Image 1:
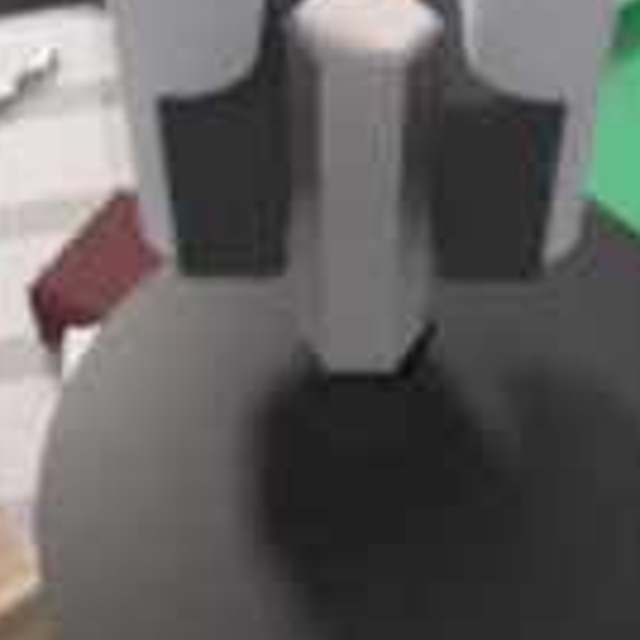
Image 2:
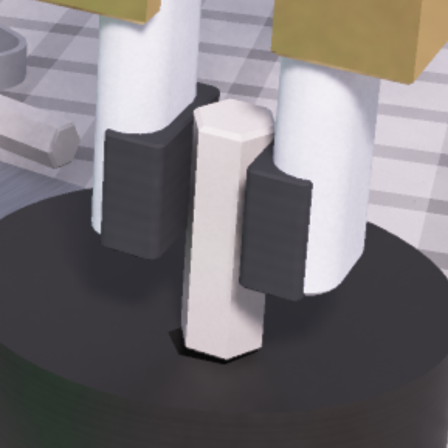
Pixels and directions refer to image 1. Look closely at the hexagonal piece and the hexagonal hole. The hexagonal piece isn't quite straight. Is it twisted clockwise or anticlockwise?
clockwise
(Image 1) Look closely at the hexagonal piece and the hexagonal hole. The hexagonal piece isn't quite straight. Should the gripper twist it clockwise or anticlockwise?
anticlockwise
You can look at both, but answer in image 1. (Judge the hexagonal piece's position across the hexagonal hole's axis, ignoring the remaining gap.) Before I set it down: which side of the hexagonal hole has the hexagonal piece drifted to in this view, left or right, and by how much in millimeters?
Left, 1.2 millimeters
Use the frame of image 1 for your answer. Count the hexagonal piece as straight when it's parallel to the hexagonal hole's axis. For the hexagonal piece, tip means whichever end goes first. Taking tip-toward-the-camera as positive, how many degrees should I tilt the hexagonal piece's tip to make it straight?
-5 degrees
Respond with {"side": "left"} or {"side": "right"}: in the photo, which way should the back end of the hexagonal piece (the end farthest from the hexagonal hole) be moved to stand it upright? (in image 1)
{"side": "right"}
